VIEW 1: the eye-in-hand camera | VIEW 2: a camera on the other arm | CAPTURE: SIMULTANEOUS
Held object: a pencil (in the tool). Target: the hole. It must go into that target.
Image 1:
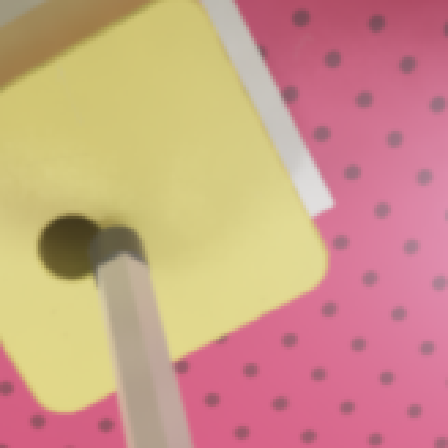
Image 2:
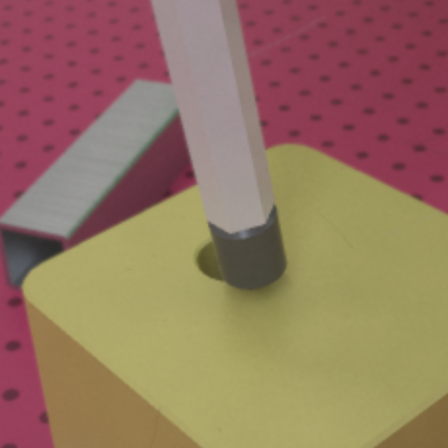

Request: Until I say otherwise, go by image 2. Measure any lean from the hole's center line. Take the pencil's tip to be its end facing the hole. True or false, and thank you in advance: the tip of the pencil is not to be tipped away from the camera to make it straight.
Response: True

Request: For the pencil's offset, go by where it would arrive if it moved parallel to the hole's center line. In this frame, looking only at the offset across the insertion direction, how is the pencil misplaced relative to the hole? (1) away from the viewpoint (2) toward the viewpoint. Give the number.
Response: 2

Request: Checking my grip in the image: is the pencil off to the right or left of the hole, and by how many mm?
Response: Right, 2.6 mm

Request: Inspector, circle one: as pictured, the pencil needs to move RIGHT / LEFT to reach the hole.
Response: Left

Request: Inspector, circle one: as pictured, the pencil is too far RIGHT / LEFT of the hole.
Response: Right

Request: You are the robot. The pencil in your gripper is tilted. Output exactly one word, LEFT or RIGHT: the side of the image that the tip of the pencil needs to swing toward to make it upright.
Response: LEFT
